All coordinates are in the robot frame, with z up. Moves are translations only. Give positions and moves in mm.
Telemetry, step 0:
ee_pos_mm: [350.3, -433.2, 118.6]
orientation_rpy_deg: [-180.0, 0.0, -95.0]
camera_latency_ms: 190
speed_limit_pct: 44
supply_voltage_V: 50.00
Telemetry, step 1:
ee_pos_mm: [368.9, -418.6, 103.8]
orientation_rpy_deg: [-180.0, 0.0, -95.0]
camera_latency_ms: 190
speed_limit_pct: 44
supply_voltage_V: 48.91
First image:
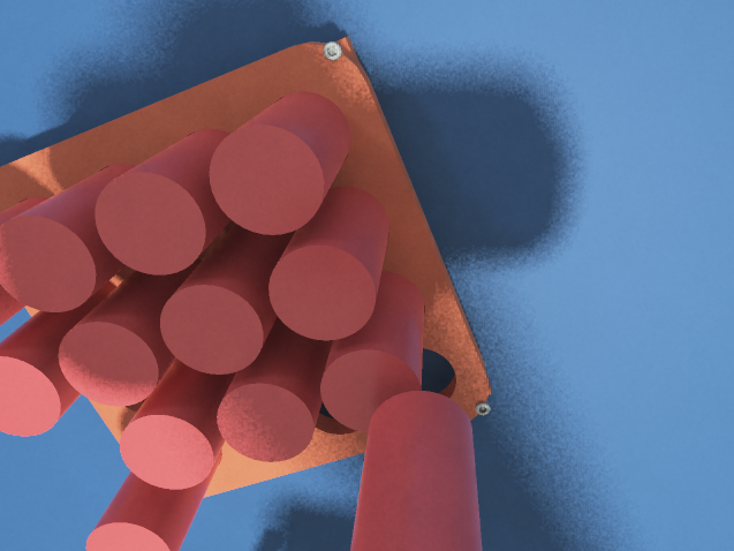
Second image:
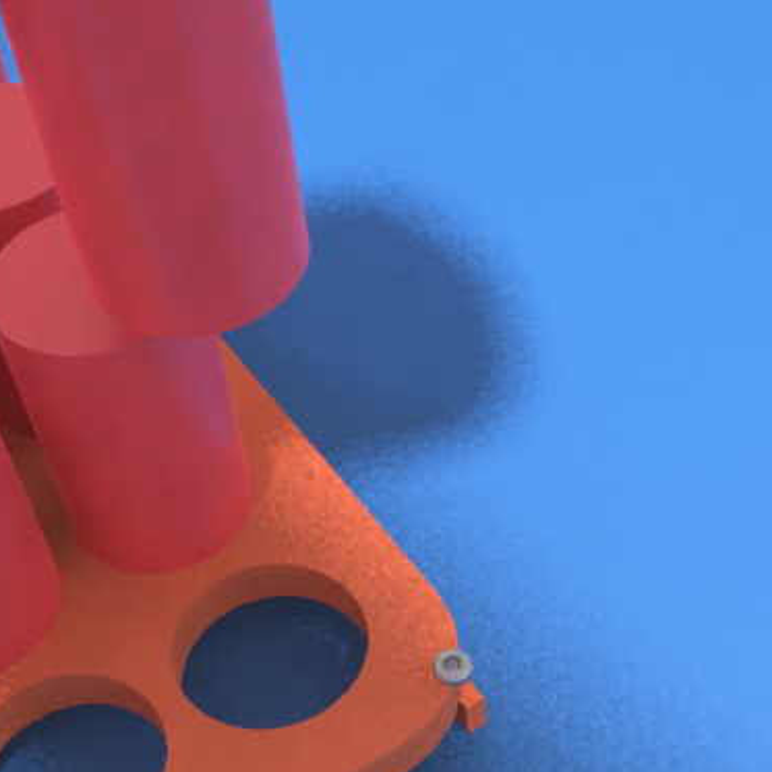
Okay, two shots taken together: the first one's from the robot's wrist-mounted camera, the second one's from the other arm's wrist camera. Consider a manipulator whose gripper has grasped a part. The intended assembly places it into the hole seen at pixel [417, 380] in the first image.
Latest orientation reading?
[-180.0, 0.0, -95.0]
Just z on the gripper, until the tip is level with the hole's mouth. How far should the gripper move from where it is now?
[0.0, 0.0, -50.6]
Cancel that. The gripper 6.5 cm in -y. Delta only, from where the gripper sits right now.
[0.0, -65.0, 0.0]
